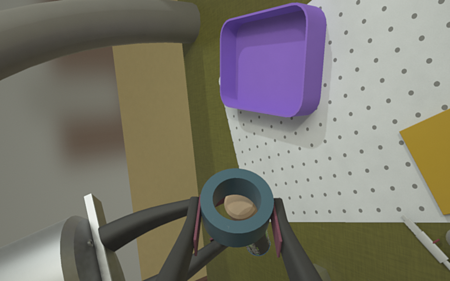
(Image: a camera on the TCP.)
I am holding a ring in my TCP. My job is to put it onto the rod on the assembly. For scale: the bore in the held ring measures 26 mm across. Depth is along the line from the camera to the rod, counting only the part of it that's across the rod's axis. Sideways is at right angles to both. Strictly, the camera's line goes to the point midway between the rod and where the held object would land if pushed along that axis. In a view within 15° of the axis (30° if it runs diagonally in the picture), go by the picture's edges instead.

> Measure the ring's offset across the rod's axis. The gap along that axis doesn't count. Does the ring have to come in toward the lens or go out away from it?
out
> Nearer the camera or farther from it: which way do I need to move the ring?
Farther from it.
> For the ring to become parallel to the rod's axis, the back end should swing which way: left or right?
Left
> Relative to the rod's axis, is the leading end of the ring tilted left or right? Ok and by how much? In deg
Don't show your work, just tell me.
Left, 14.5°
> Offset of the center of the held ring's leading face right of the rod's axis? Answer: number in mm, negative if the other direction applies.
-5.6
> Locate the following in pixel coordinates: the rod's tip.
(239,201)
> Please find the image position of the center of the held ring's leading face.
(235,214)
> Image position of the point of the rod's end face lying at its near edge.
(245,213)
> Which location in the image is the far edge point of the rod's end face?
(234,190)
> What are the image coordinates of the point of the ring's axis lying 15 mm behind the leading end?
(236,201)
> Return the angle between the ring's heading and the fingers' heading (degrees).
69.1°
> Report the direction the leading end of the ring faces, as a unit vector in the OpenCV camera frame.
[-0.01, 0.66, 0.76]
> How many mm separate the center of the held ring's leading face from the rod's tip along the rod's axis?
16.3 mm
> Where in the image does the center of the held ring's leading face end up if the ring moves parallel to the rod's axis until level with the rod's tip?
(239,221)
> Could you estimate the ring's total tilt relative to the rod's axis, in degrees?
15.9°
